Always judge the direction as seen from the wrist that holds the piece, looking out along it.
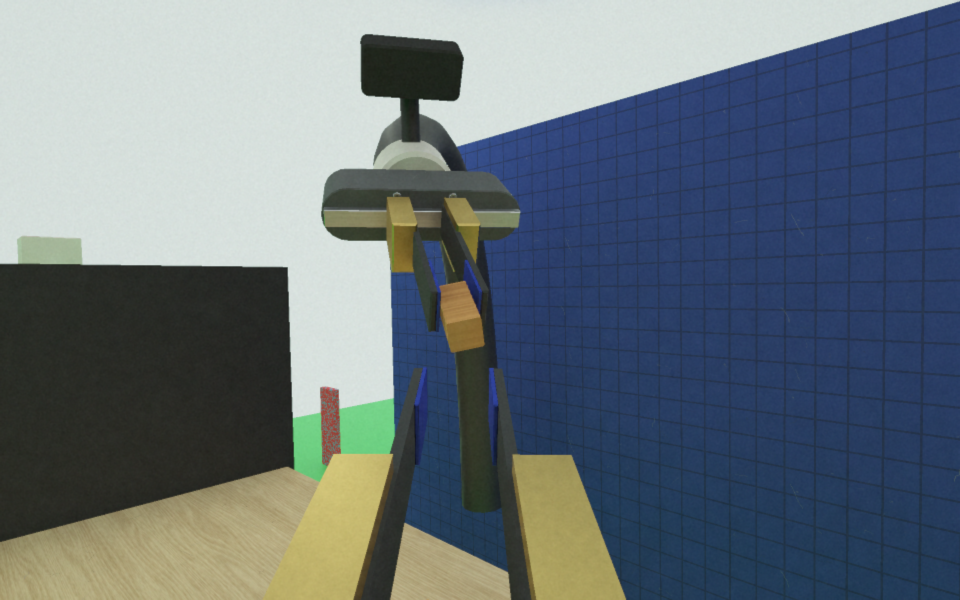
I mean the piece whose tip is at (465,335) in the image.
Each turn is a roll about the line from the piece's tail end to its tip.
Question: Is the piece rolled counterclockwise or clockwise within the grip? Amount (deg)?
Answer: Clockwise, 11 deg
